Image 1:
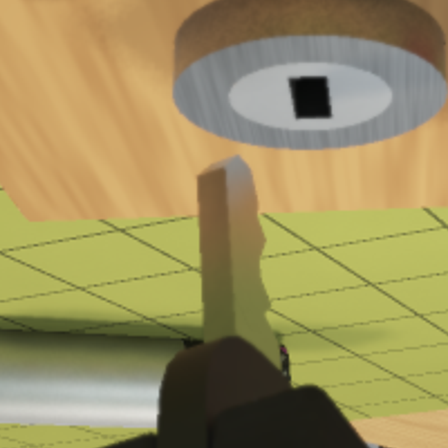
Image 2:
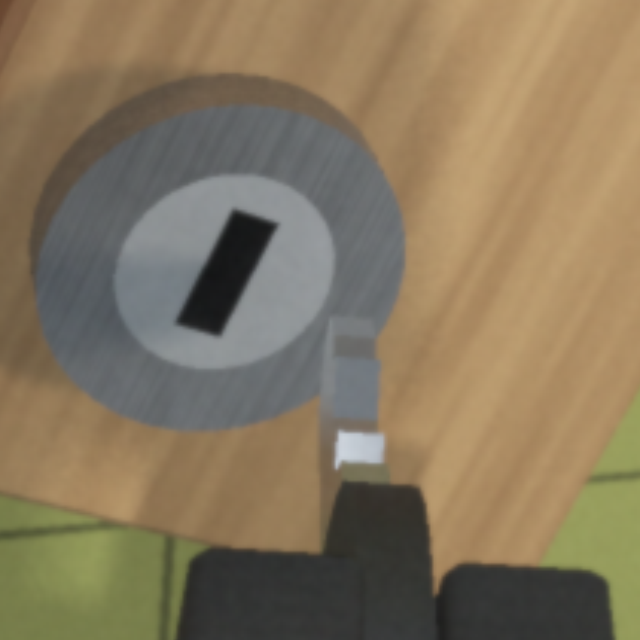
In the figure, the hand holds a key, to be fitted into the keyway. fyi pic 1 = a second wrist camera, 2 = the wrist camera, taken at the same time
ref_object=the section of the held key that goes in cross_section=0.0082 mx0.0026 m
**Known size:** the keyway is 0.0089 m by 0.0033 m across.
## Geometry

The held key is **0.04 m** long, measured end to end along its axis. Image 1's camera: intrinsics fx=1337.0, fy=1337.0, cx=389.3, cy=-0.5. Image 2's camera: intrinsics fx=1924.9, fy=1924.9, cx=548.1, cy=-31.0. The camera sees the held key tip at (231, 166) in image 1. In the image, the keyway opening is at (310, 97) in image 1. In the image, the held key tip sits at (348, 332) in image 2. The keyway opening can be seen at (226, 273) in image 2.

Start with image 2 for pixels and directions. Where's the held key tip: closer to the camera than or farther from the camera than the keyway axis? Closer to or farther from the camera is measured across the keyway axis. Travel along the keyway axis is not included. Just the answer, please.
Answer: Farther
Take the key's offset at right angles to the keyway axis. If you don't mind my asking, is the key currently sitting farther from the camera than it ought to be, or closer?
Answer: farther
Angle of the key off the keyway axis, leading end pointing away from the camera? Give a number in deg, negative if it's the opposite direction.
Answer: -6
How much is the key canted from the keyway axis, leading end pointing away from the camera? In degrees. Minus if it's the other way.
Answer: -6
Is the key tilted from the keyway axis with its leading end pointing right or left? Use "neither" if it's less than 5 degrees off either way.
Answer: Right
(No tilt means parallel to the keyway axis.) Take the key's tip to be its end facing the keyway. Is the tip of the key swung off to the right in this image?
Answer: Yes.
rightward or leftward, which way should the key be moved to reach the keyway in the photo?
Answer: leftward
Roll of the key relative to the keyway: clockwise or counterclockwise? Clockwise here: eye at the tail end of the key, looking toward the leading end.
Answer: Counterclockwise
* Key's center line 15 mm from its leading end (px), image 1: (241, 322)
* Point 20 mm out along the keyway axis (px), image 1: (312, 325)
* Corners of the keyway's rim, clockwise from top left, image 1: (287, 76), (327, 75), (332, 117), (295, 118)
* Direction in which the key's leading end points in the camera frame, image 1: [-0.13, -0.73, 0.67]
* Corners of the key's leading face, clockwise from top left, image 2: (330, 315), (372, 319), (366, 348), (324, 345)
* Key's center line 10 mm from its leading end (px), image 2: (351, 445)
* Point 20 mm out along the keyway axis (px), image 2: (286, 452)
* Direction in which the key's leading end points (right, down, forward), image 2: [-0.11, -0.51, 0.85]
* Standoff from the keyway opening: 5.6 mm
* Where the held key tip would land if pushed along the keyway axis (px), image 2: (329, 287)
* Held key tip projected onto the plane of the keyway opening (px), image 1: (232, 106)
